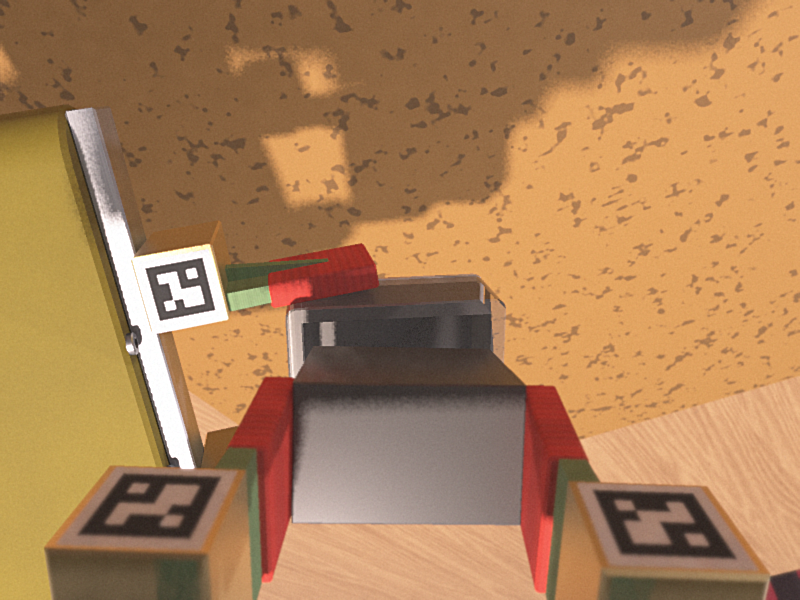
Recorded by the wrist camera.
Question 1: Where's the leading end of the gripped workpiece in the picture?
(400, 400)
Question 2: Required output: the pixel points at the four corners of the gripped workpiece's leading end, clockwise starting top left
(313, 345), (489, 348), (485, 454), (312, 452)
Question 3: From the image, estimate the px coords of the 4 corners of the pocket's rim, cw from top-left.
(301, 323), (491, 313), (488, 426), (307, 439)
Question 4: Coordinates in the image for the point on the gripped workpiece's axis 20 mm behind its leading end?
(404, 425)
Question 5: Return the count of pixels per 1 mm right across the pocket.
4.3
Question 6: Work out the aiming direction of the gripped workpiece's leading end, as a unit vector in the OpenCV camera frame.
[-0.03, -0.09, 1.00]
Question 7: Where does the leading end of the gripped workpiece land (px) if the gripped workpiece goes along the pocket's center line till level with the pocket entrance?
(396, 387)
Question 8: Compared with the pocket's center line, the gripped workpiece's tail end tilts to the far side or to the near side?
Near side
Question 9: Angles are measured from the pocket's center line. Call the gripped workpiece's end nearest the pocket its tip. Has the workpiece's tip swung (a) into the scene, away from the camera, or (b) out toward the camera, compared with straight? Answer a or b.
a
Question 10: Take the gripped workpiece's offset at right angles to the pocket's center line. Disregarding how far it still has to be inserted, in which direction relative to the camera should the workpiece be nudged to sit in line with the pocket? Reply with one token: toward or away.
toward
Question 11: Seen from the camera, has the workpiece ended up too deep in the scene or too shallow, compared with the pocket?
Too deep
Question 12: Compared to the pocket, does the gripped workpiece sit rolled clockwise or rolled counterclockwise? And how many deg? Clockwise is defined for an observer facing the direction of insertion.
3° clockwise
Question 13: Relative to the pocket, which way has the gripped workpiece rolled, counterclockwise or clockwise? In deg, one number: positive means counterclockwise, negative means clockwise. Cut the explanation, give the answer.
-3
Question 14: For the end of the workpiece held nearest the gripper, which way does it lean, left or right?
left
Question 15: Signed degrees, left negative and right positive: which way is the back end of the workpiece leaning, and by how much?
-2°
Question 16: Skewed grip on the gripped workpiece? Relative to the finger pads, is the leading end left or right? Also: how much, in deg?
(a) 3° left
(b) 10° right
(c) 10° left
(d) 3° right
a
